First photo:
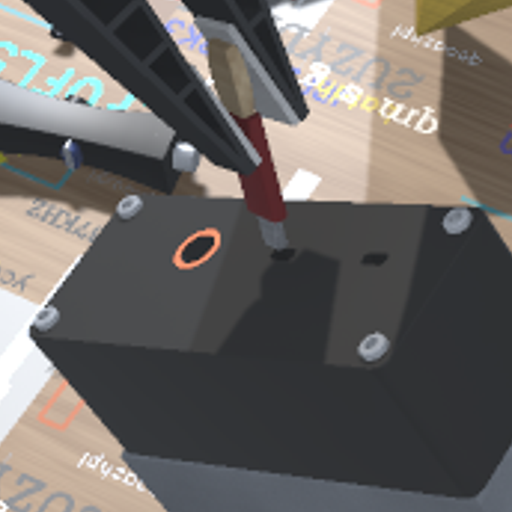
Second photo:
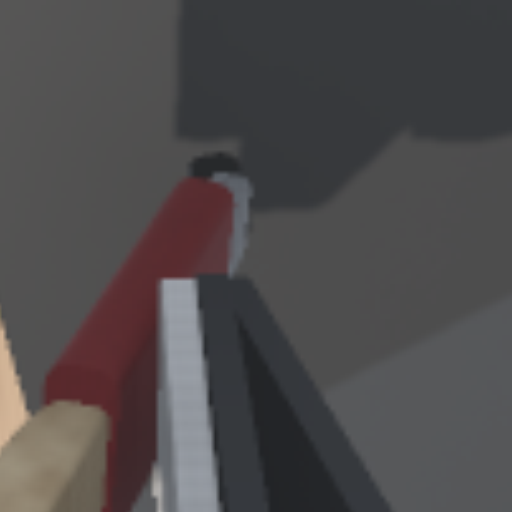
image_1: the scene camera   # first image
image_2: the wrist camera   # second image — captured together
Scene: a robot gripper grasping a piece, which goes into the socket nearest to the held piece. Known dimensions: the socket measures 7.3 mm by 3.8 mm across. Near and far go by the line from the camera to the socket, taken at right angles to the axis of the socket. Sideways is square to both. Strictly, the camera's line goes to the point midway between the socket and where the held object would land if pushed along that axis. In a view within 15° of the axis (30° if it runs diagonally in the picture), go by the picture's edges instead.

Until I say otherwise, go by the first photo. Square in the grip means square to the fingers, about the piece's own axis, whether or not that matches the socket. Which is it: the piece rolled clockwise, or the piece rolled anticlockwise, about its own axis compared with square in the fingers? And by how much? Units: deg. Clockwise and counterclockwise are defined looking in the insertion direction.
3° clockwise
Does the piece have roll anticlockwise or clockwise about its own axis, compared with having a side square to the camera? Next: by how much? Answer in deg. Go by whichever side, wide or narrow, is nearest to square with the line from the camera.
Can't tell exactly from this view: somewhere between 6° anticlockwise and 52° anticlockwise. I'd look again from closer, or from another side.
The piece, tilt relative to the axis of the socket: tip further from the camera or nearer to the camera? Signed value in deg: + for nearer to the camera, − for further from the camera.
1
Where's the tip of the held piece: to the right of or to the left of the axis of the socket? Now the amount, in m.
0.0000 m
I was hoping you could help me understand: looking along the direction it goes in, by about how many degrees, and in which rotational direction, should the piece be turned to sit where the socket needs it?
16° counterclockwise
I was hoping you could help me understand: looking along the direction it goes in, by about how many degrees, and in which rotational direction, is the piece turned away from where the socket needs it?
16° clockwise
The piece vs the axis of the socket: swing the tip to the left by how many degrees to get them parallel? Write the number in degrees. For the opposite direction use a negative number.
-18
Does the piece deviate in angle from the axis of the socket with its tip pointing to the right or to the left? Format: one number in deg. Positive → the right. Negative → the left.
-18
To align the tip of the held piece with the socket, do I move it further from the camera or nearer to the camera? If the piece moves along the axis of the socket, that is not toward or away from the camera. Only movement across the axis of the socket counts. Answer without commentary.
further
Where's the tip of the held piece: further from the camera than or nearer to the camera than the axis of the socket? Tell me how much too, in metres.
0.0009 m nearer
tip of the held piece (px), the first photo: (276, 244)
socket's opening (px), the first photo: (283, 253)
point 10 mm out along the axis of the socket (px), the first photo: (261, 223)
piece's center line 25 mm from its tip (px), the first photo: (250, 148)
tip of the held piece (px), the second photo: (227, 215)
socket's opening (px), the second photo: (219, 199)
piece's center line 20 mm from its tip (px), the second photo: (149, 346)
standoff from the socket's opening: 0.0037 m
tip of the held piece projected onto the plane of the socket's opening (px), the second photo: (224, 189)
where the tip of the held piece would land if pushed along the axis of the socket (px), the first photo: (284, 255)
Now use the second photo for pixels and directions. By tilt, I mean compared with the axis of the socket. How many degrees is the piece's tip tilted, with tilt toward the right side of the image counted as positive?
17°
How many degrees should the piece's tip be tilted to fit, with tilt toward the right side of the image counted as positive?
-17°
